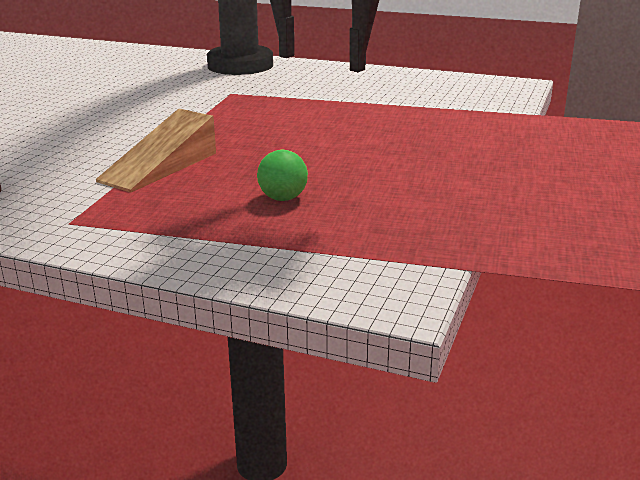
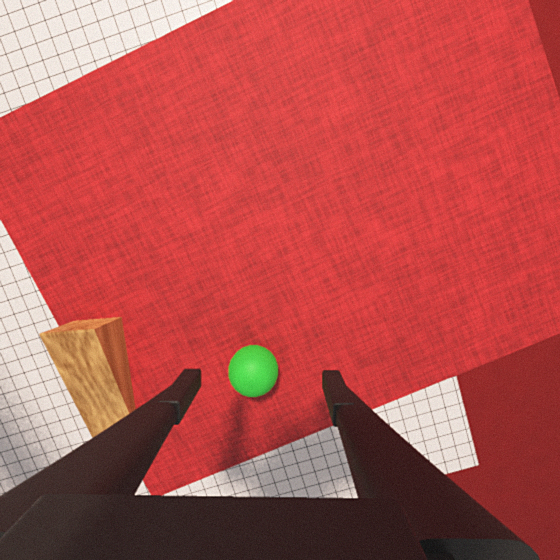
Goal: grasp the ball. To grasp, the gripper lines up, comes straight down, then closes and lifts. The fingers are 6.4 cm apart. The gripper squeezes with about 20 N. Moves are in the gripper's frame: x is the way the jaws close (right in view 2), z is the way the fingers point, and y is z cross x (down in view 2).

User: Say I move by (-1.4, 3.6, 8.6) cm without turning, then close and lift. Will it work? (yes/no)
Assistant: yes

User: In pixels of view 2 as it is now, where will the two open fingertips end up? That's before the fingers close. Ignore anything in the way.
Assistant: (214, 372) and (290, 372)

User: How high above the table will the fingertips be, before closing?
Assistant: 2.6 cm
